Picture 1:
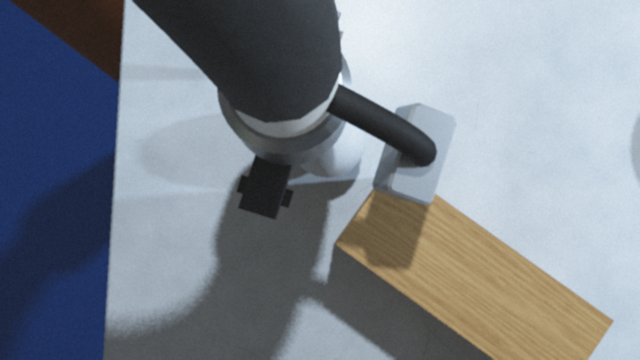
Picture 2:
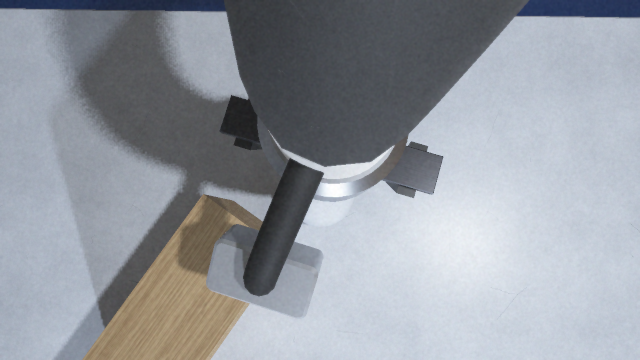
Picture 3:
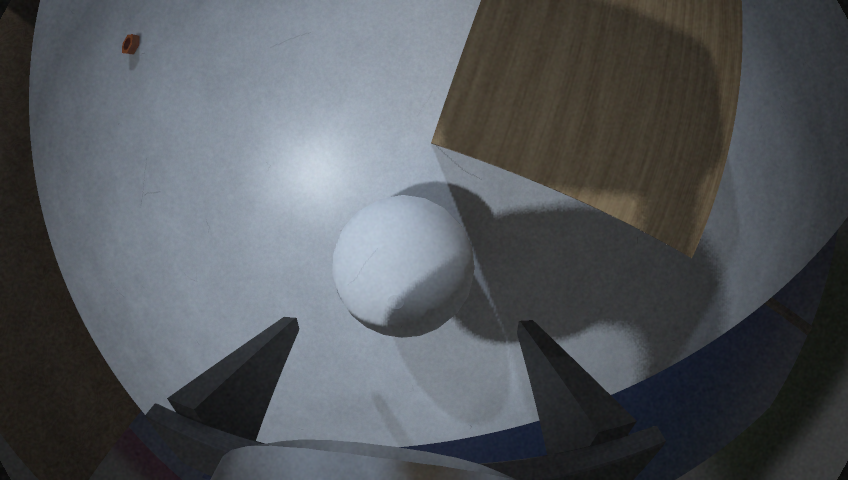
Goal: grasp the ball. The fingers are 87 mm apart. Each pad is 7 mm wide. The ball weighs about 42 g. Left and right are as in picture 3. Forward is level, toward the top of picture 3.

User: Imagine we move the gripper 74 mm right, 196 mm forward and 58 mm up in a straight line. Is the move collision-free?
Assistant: No.
